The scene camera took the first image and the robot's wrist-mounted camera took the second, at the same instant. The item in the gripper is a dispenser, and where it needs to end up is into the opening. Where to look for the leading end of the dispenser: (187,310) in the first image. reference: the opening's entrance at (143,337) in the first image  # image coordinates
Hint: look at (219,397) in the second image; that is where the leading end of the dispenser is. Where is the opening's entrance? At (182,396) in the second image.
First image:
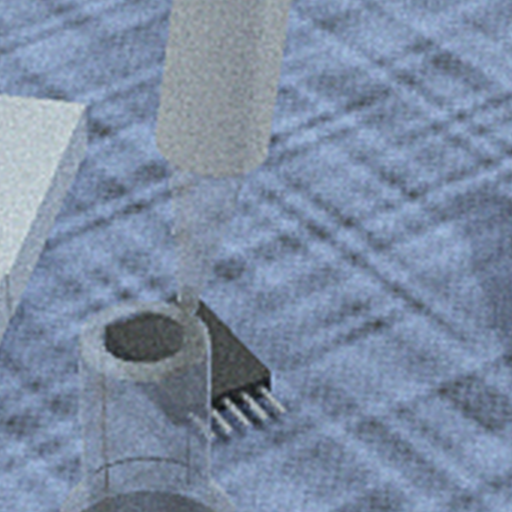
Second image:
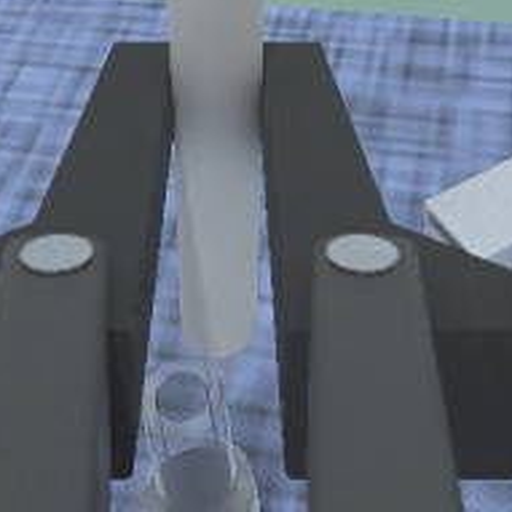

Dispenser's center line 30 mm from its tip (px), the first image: (230,9)
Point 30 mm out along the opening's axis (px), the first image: (137,35)
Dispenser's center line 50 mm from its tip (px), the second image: (217,144)
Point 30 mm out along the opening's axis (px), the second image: (154,241)
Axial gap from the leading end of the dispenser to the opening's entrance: 0.2 mm
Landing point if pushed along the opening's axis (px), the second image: (219,398)
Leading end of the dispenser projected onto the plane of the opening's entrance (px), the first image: (187,313)
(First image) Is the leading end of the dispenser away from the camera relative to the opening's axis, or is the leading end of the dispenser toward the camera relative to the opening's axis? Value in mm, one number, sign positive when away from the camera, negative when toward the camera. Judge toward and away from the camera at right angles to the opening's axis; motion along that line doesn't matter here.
3.4
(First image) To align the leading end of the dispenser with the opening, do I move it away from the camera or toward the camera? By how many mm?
Toward, 3.4 mm
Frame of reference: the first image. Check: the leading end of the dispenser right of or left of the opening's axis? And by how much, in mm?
Right, 3.8 mm
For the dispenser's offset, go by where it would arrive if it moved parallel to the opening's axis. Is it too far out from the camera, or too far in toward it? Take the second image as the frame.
Too far in toward the camera, 1.5 mm.
